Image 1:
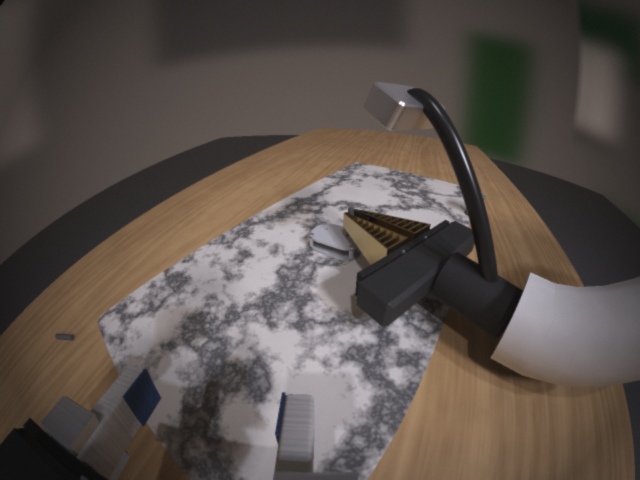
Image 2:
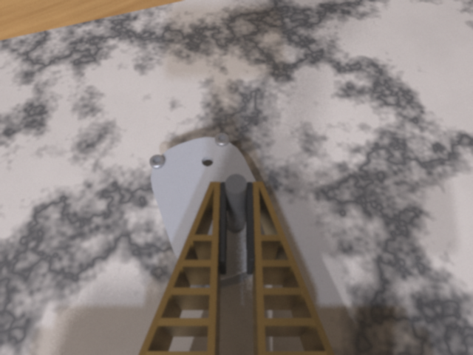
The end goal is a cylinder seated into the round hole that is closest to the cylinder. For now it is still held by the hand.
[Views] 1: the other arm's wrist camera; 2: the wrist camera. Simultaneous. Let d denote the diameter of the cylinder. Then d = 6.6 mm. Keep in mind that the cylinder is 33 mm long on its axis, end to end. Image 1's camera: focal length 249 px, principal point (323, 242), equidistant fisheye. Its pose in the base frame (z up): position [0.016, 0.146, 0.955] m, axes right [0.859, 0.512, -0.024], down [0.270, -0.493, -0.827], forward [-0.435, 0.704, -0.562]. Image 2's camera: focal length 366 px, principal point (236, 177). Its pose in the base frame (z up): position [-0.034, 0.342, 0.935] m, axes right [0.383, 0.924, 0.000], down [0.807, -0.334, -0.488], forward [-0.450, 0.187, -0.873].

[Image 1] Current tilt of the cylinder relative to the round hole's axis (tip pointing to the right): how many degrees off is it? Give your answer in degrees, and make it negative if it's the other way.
-1

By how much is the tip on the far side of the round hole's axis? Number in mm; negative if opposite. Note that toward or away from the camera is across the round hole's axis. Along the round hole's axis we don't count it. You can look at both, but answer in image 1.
1

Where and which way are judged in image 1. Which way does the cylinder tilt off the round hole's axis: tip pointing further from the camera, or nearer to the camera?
further

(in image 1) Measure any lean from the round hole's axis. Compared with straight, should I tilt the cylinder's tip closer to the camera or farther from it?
Closer to the camera.

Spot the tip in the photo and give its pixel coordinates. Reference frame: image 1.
(349, 234)

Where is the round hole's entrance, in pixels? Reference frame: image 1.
(349, 235)

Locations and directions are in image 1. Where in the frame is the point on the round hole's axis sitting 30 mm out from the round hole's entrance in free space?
(349, 212)

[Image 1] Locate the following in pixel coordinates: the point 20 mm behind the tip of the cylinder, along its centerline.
(350, 219)

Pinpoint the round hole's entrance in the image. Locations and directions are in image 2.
(234, 223)

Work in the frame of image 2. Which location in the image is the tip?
(237, 221)

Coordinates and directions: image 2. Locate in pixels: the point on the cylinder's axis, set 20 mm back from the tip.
(236, 201)

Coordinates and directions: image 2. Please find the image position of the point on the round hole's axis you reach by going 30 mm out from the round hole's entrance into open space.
(234, 187)

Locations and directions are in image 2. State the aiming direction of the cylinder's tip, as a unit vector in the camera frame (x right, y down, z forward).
[0.01, 0.46, 0.89]

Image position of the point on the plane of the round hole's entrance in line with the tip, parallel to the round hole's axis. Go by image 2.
(237, 223)

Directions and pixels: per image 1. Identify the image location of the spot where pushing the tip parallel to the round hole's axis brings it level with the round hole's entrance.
(349, 235)
